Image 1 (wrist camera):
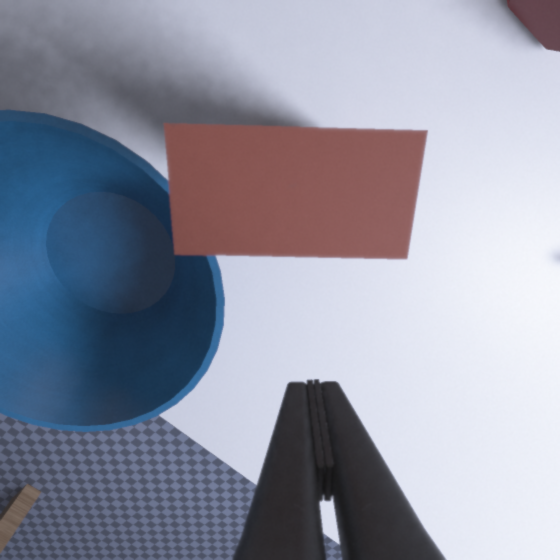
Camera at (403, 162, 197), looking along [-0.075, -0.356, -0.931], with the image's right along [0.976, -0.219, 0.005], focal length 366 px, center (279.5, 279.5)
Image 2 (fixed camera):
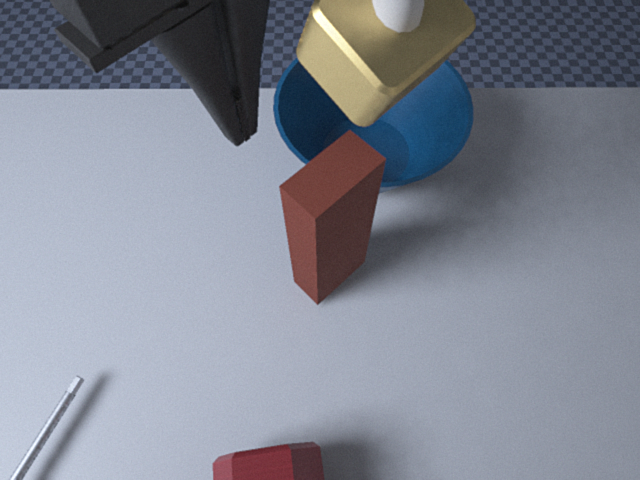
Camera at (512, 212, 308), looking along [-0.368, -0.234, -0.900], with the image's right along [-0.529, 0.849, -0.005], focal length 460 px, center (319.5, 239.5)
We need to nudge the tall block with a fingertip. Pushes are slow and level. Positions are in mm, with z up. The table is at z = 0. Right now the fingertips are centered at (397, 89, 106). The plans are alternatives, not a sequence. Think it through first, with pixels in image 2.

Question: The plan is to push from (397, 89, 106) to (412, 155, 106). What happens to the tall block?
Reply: Center of mass: (331, 232)
Path: (241, 134) to (331, 210)
The push is 106 mm up, and the edge of the base is 13 mm past the center of mass.
Tipping takes table friction over about 0.1, and most tables have more.
Answer: It starts to tip over.

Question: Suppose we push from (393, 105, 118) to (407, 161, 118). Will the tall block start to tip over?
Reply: Center of mass: (331, 232)
Path: (268, 126) to (347, 194)
The push is 118 mm up, and the edge of the base is 12 mm past the center of mass.
Tipping takes table friction over about 0.1, and most tables have more.
Answer: Yes.
